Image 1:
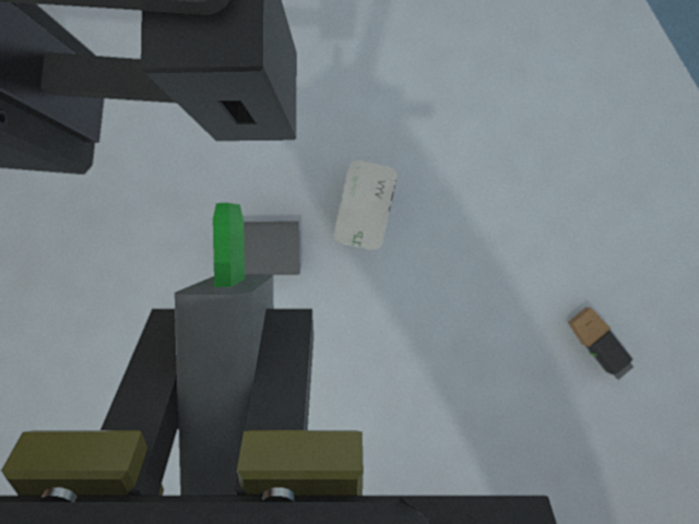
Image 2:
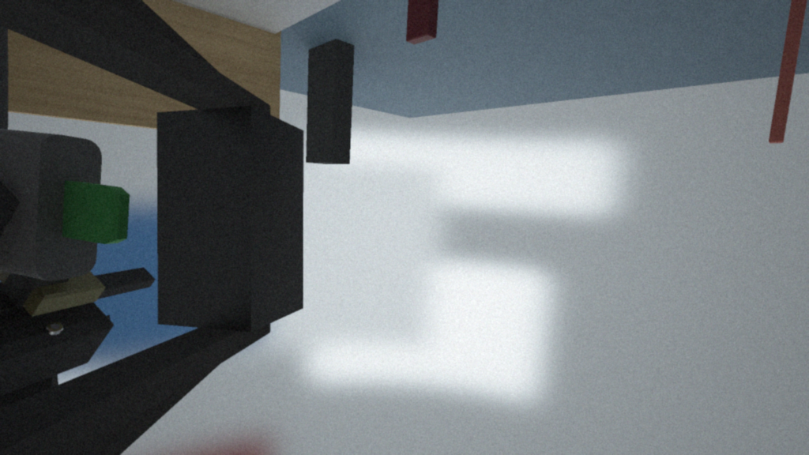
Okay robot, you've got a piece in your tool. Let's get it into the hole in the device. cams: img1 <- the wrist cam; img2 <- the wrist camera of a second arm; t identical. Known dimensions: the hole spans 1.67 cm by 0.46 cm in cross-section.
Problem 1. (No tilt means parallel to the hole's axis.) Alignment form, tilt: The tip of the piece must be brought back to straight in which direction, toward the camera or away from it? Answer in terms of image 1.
The tip must be brought back 7° away from the camera.

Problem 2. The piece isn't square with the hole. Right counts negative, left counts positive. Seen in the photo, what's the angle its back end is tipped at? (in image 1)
-2°

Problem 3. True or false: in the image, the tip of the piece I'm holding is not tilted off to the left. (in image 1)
False

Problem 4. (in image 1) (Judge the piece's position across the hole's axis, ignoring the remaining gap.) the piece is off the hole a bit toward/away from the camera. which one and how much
away, 1 mm

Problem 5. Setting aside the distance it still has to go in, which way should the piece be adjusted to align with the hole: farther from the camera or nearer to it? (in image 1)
Nearer

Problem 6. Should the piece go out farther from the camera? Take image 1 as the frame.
No

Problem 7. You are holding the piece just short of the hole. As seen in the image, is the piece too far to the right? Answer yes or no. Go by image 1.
No
